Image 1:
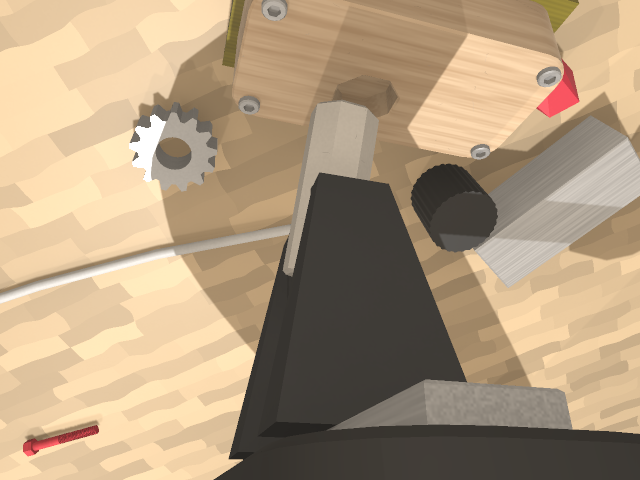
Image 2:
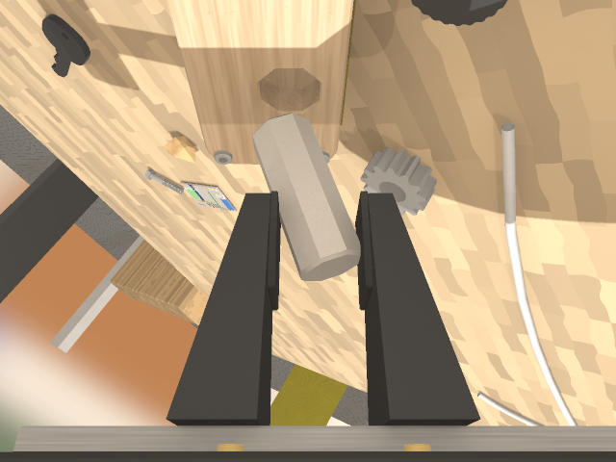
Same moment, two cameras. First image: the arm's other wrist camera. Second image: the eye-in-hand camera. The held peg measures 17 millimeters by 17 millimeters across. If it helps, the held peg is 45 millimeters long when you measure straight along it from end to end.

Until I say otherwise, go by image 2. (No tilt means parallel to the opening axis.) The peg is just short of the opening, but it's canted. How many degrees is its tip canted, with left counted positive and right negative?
+19°
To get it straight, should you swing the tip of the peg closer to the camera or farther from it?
farther
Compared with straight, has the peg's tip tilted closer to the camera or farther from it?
Closer to the camera.
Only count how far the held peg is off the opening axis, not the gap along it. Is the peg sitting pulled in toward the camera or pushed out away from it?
Pushed out away from the camera, 7.1 mm.
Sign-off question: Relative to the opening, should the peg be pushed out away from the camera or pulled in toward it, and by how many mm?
In toward the camera, 7.1 mm
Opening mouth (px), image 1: [364, 101]
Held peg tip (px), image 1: [345, 113]
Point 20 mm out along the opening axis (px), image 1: [367, 158]
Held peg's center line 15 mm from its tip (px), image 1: [336, 167]
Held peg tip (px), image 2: [280, 131]
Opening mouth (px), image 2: [289, 92]
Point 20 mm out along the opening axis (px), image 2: [288, 148]
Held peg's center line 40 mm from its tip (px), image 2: [326, 252]
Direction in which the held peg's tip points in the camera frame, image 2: [-0.33, -0.87, 0.37]
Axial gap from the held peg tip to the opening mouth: 8.8 mm
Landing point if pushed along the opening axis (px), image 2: [280, 108]
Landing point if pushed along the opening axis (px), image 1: [344, 89]
